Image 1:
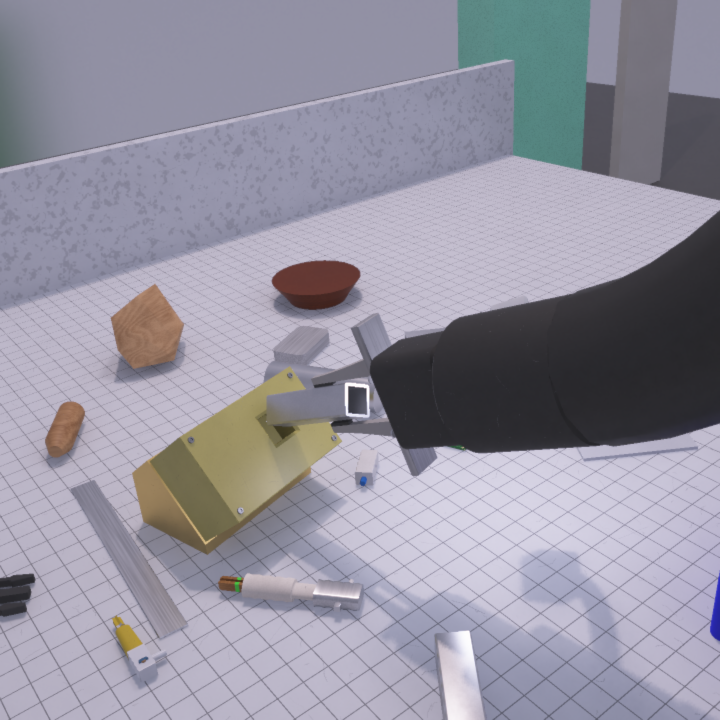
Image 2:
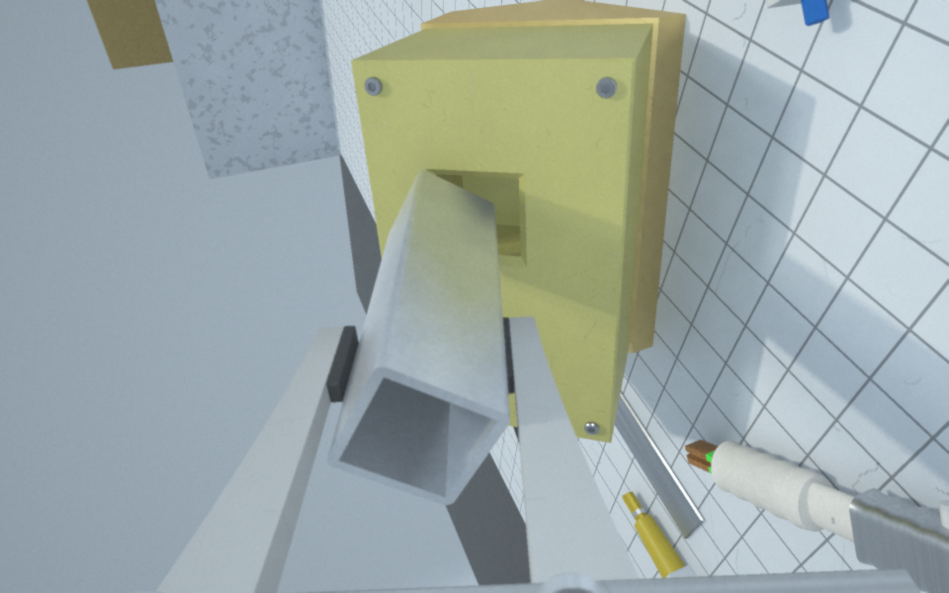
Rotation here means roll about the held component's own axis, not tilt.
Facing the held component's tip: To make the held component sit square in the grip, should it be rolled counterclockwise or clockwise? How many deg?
clockwise, 30°
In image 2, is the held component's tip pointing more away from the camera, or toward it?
away
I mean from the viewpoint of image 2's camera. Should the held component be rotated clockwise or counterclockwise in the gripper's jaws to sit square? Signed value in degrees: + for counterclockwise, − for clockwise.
30
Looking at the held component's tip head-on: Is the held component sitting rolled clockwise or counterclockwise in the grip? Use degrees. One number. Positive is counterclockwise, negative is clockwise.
30
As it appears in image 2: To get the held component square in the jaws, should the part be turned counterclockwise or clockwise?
counterclockwise
